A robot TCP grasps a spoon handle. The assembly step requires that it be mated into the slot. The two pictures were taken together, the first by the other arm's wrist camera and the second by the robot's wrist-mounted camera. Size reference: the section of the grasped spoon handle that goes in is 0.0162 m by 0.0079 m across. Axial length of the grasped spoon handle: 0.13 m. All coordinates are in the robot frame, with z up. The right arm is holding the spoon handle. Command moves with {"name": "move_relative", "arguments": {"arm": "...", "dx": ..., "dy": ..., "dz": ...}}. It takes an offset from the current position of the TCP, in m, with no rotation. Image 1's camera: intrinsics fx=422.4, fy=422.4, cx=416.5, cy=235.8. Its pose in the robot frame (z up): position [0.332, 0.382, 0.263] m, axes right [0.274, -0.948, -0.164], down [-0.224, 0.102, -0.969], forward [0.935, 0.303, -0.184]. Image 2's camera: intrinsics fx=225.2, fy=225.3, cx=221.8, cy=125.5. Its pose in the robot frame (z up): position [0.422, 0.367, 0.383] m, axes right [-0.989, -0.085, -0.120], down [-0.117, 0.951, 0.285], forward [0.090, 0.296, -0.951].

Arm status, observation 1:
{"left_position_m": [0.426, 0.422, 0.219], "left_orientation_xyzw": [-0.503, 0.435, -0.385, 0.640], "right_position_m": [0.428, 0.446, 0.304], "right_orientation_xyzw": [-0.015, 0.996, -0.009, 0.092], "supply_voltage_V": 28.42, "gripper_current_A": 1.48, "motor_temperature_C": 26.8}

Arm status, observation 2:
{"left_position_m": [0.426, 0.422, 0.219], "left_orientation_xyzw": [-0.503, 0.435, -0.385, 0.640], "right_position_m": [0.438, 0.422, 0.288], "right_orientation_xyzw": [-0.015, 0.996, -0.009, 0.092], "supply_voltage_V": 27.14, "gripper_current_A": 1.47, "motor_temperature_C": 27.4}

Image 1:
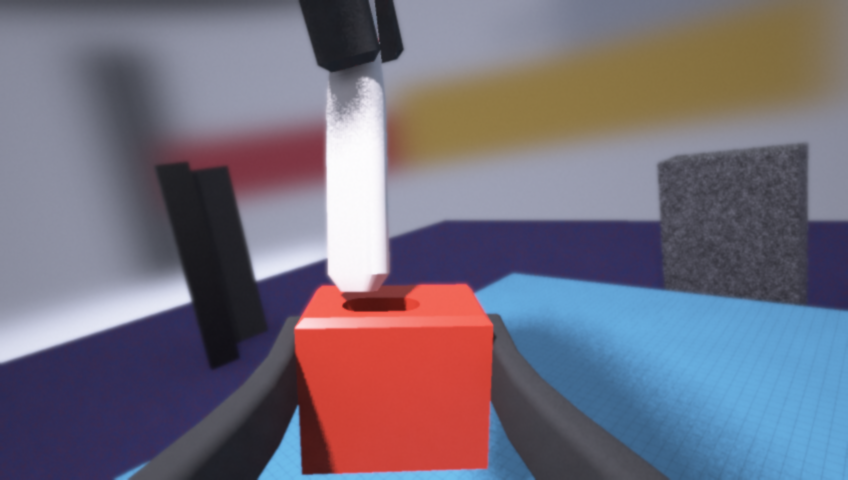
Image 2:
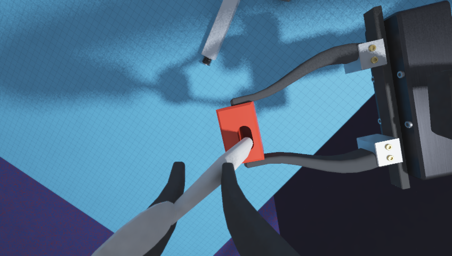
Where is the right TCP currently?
[0.438, 0.422, 0.288]

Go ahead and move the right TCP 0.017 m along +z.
{"name": "move_relative", "arguments": {"arm": "right", "dx": 0.000, "dy": 0.000, "dz": 0.017}}

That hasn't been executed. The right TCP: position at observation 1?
[0.428, 0.446, 0.304]

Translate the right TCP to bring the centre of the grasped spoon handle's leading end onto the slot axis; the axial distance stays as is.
{"name": "move_relative", "arguments": {"arm": "right", "dx": 0.002, "dy": -0.005, "dz": -0.001}}
